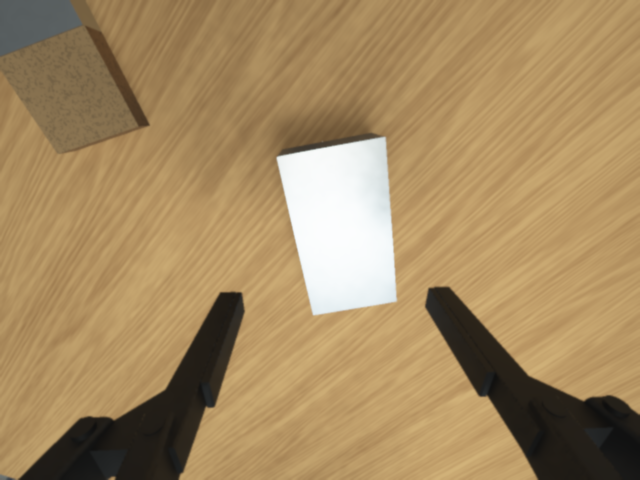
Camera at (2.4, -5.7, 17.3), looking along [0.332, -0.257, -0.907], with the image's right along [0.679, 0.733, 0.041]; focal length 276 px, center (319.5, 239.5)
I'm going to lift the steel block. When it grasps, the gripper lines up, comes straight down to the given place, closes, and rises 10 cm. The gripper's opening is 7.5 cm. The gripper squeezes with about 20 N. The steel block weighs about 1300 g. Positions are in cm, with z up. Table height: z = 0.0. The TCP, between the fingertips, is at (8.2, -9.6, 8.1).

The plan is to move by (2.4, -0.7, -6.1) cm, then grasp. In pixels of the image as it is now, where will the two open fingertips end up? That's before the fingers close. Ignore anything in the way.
(284, 270) and (400, 268)

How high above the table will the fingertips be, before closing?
2.0 cm

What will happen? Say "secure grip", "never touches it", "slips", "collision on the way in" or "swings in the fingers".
swings in the fingers

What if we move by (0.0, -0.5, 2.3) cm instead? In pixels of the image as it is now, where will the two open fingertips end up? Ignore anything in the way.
(219, 351) and (440, 344)

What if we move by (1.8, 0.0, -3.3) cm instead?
(283, 283) and (421, 280)

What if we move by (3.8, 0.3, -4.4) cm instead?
(311, 290) and (436, 286)

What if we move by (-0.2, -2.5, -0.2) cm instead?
(204, 328) and (375, 323)

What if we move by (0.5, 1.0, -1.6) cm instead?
(274, 272) and (437, 269)

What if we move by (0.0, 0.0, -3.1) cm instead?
(256, 263) and (402, 260)

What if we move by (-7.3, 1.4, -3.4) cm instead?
(148, 129) and (328, 129)

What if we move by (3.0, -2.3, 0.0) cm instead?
(260, 367) and (420, 361)
